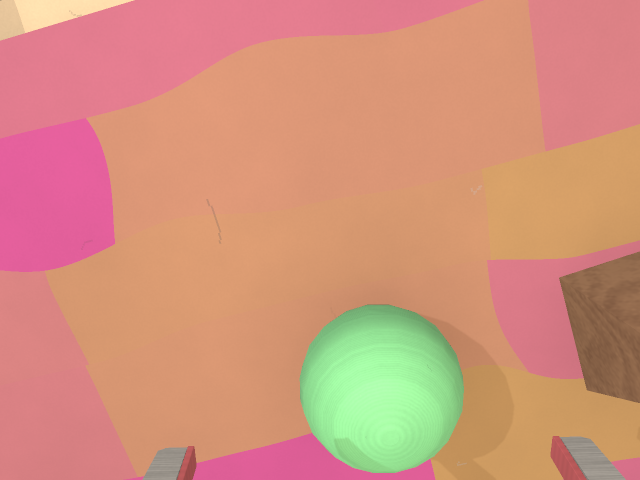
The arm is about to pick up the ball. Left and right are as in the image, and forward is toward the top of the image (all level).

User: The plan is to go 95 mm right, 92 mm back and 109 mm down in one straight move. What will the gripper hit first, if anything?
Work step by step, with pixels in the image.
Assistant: Path of the gripper's tip: (373, 450) to (548, 458)
Height above the table: 104 mm to -5 mm
After 75 mm, a finger hits the ball at (357, 452).
Answer: The ball
